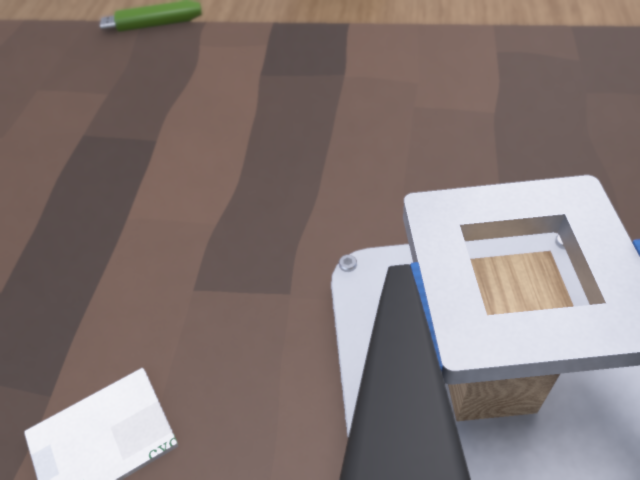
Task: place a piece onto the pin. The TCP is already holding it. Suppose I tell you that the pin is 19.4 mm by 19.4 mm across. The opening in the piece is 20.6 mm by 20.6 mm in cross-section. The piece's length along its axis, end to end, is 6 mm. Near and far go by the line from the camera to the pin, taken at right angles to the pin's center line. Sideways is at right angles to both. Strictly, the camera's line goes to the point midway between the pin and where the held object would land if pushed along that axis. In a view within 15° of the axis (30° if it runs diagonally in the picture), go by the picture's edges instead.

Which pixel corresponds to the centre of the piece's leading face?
x=522, y=279

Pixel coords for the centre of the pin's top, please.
x=517, y=294

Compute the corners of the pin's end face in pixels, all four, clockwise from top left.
x=457, y=260, x=550, y=250, x=584, y=332, x=481, y=342

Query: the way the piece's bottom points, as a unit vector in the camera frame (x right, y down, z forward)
[0.07, 0.62, 0.78]

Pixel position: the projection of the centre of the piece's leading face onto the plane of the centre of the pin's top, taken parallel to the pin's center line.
x=517, y=292

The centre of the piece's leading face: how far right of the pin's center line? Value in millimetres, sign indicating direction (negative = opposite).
0

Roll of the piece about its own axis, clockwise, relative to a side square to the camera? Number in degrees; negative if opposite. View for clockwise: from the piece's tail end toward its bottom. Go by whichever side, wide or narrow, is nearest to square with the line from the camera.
-32

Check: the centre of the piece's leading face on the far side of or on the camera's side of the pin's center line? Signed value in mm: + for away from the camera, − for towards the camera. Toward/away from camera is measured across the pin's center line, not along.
0
